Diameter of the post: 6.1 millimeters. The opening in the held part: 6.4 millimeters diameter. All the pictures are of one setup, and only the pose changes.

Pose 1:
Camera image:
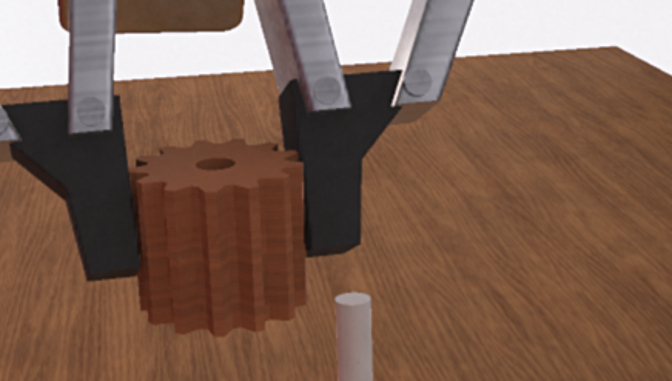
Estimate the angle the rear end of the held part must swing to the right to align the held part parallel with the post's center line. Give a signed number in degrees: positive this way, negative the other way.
0

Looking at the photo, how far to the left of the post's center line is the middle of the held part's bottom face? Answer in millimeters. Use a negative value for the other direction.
+21.8

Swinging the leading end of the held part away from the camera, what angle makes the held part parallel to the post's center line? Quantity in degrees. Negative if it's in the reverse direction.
-3

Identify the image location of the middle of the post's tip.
x=352, y=298

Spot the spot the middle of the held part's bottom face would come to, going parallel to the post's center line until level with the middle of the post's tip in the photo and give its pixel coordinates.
x=224, y=317

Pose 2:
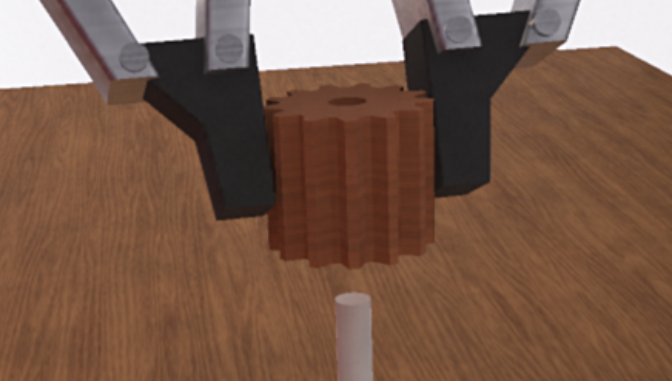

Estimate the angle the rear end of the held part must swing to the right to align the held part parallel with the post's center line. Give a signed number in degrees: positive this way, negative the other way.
0

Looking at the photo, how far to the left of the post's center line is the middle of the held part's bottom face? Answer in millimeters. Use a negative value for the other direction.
0.0

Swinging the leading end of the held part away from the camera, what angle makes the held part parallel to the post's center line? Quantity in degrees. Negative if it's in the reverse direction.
0

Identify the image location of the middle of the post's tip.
x=352, y=298

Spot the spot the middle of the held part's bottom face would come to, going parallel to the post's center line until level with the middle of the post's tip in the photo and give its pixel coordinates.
x=352, y=298

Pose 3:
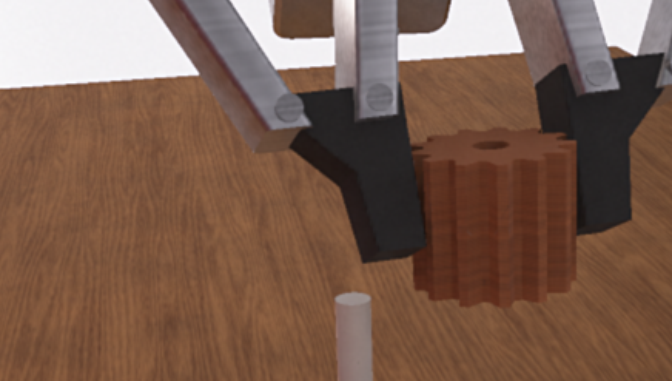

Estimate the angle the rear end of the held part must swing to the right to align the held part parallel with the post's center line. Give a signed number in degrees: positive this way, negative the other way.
+2

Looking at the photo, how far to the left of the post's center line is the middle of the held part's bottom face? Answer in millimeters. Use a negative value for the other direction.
-24.1

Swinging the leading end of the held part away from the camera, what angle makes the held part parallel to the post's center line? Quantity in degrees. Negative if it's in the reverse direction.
+1

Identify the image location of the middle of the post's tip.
x=352, y=298

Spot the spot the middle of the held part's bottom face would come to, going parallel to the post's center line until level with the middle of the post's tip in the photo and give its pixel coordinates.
x=493, y=284

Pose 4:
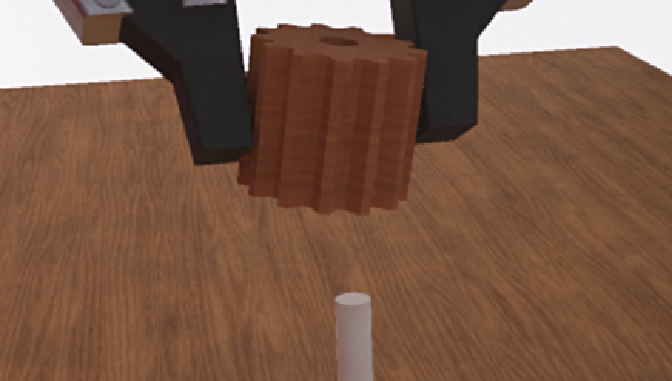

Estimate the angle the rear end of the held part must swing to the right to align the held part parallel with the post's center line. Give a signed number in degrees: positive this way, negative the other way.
-8

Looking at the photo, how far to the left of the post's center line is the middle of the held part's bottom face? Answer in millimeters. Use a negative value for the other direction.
+4.5

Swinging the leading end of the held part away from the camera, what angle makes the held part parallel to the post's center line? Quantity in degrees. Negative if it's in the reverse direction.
-1

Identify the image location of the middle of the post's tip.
x=352, y=298

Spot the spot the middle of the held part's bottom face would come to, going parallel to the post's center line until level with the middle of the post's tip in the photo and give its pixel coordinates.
x=326, y=307

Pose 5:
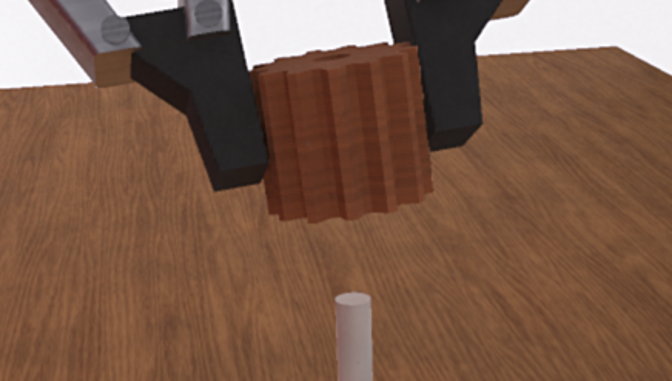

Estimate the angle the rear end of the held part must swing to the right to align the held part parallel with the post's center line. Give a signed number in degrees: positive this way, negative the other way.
+6

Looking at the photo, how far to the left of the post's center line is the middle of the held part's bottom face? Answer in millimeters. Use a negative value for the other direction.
-0.1

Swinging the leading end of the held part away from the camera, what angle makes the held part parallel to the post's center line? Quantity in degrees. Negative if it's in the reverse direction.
+3

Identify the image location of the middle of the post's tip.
x=352, y=298

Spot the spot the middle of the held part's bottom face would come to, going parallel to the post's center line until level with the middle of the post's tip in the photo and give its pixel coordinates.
x=353, y=295

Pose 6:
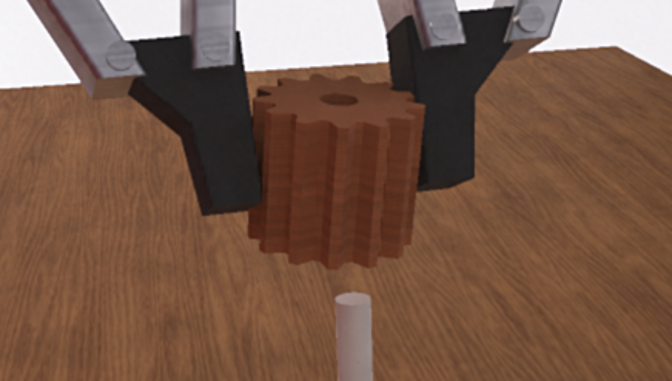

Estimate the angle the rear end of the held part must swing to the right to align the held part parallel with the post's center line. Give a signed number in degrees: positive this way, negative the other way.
-6

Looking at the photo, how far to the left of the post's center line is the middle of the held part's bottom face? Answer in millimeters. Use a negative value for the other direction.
+3.7

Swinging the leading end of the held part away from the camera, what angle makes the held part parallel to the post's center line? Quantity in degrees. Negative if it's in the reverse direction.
-5

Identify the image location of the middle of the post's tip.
x=352, y=298

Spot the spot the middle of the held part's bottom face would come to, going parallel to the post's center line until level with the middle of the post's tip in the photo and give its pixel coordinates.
x=331, y=295

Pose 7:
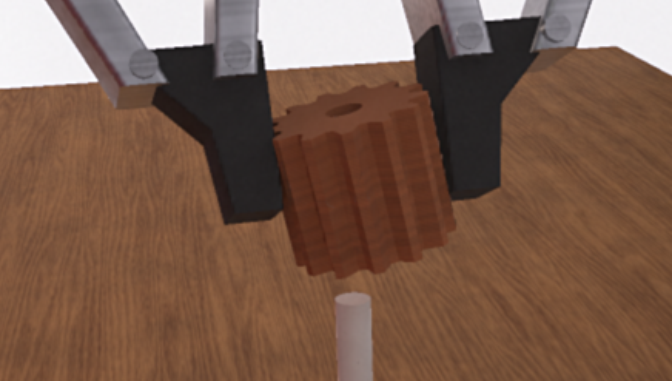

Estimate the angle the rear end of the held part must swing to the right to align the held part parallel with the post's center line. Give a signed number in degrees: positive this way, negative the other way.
+11

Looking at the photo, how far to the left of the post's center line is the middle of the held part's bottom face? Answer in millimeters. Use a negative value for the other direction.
-4.1

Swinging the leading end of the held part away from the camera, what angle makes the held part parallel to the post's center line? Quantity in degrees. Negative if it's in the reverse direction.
-2

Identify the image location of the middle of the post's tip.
x=352, y=298

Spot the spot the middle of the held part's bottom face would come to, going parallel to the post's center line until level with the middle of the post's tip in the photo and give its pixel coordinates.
x=376, y=293

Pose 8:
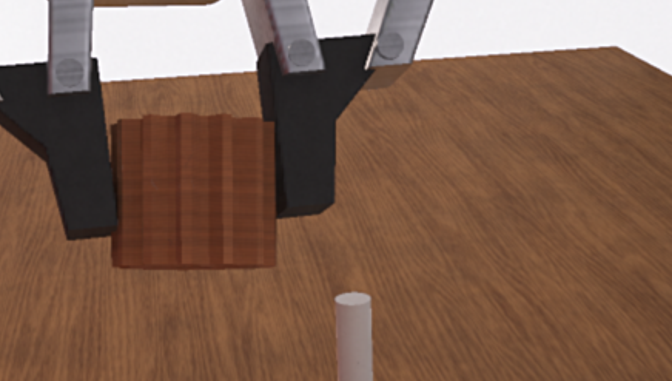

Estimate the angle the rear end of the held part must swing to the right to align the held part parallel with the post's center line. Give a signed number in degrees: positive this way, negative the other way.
-3

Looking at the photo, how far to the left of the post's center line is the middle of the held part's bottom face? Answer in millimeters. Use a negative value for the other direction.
+26.6

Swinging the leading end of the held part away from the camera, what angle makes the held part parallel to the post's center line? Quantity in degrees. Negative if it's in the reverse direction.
+21

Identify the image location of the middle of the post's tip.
x=352, y=298

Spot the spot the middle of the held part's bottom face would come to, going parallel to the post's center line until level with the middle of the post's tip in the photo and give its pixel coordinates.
x=197, y=308
